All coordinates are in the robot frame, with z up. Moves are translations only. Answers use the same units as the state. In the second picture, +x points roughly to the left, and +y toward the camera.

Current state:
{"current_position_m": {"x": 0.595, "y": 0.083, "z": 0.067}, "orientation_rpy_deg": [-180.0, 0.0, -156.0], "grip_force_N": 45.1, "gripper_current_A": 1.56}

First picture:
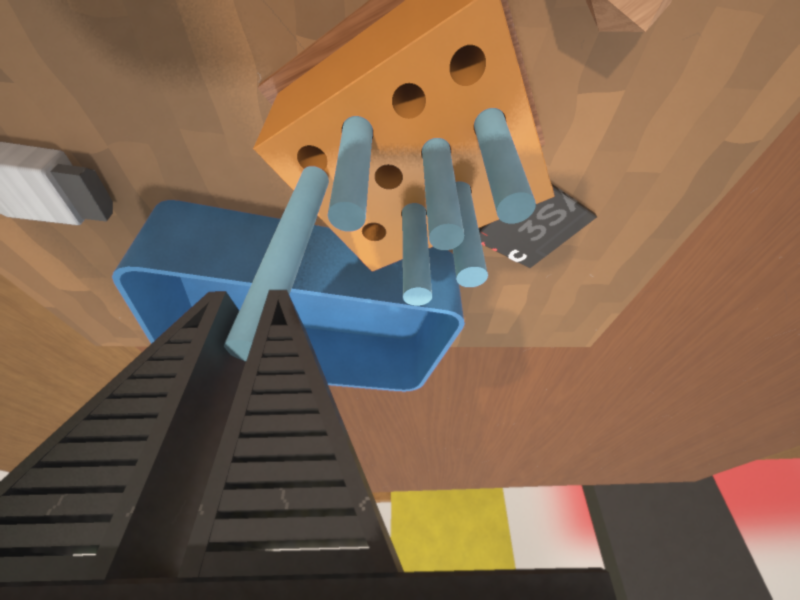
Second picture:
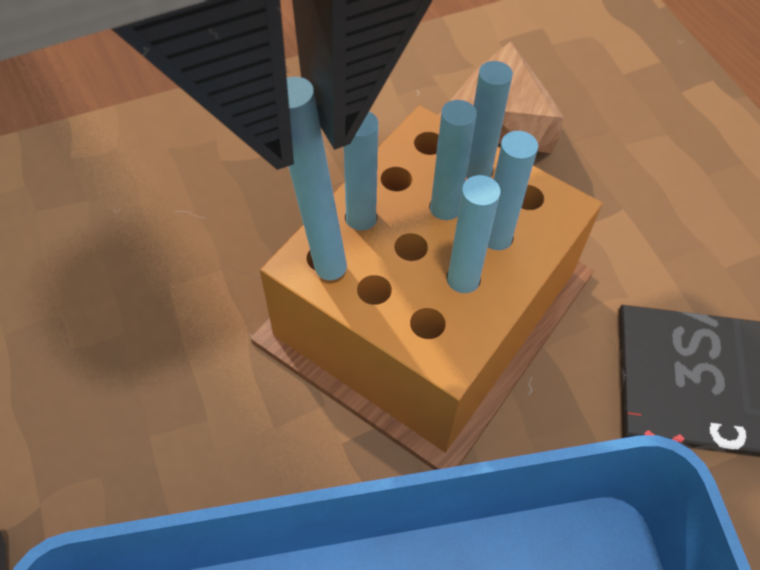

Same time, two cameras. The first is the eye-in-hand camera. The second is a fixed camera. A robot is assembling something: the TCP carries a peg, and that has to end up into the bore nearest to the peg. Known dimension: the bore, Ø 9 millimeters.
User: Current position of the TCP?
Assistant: {"x": 0.595, "y": 0.083, "z": 0.067}

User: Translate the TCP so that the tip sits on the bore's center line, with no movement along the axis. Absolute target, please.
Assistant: {"x": 0.597, "y": 0.079, "z": 0.067}

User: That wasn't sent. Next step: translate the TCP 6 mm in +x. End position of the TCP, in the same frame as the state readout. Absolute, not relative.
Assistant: {"x": 0.601, "y": 0.083, "z": 0.067}
